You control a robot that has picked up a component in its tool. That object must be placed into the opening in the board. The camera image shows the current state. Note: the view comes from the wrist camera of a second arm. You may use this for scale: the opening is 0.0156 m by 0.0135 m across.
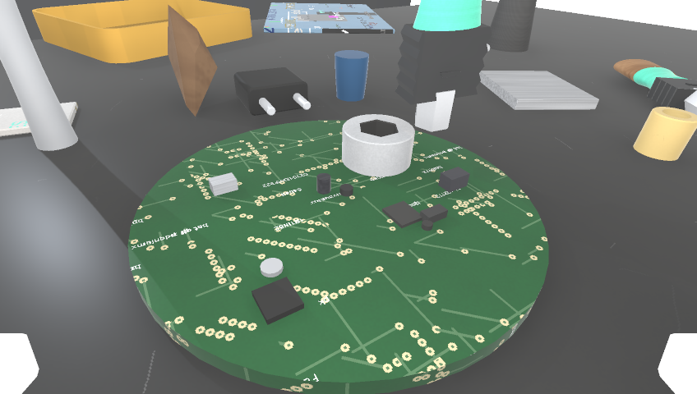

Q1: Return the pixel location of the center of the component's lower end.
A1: (430, 123)

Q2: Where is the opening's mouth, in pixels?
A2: (378, 127)

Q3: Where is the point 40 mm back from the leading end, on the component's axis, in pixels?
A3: (449, 14)

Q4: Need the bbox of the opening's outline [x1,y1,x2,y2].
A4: [360, 120, 397, 135]

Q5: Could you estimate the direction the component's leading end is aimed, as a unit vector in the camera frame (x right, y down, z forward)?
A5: [-0.01, 0.78, 0.62]

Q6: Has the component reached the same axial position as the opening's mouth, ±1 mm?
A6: Yes

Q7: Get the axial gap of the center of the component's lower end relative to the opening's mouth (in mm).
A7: 1 mm

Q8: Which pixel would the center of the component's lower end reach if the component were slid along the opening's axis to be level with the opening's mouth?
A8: (430, 125)

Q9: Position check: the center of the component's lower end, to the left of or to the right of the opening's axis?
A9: Right

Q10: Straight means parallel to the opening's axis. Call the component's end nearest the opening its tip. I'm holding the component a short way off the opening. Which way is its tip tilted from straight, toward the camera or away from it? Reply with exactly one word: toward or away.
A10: away

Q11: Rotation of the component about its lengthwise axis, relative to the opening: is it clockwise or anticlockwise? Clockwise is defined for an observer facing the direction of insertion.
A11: Clockwise

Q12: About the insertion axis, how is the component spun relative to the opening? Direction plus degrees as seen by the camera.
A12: CW 11°

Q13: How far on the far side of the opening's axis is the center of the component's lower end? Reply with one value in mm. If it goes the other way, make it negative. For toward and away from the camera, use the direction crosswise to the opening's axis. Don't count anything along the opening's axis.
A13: 8

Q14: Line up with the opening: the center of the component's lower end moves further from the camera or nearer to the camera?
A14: Nearer

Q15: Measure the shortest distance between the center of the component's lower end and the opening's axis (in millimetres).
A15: 22 mm
